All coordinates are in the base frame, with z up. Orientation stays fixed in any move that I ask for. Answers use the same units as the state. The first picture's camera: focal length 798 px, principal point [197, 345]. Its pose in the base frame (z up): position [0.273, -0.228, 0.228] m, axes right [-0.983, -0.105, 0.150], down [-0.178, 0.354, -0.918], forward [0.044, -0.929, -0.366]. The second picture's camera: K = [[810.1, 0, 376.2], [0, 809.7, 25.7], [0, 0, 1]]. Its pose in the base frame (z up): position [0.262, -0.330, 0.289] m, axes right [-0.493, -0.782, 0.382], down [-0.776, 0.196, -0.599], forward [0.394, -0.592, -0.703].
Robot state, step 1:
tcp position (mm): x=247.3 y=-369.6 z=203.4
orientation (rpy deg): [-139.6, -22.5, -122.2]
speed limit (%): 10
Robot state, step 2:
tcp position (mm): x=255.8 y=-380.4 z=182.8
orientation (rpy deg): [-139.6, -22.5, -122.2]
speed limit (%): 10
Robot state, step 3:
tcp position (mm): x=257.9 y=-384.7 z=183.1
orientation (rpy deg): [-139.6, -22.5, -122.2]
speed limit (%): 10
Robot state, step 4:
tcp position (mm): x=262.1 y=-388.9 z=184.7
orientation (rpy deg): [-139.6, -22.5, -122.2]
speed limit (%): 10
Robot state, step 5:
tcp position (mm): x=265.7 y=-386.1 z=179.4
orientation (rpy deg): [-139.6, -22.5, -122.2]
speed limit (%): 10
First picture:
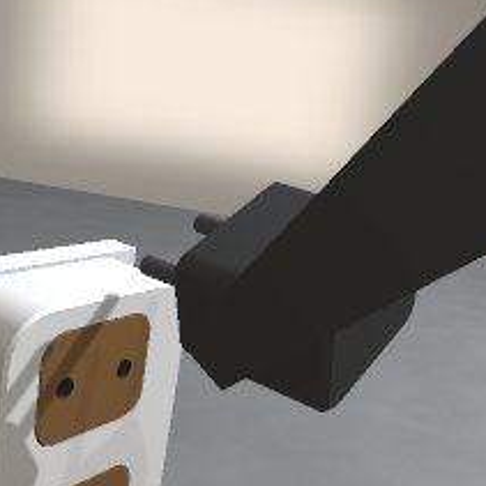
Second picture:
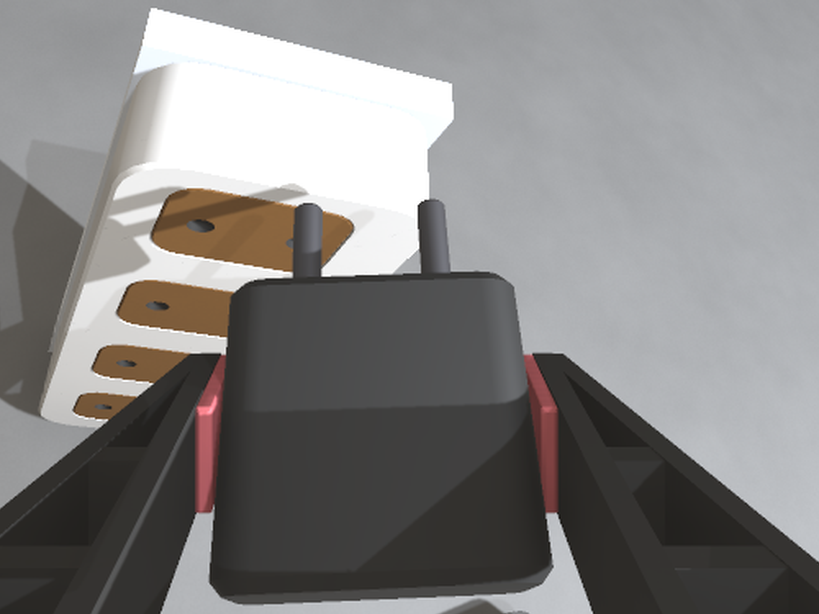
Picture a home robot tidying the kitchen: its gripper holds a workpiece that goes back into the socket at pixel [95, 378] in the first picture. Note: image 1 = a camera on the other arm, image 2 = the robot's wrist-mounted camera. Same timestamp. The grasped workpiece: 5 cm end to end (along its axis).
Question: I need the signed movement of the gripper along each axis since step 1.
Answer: x=18.4 y=-16.5 z=-24.0

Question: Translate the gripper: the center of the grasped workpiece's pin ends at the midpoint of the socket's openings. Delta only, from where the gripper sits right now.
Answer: x=12.6 y=4.4 z=-33.6
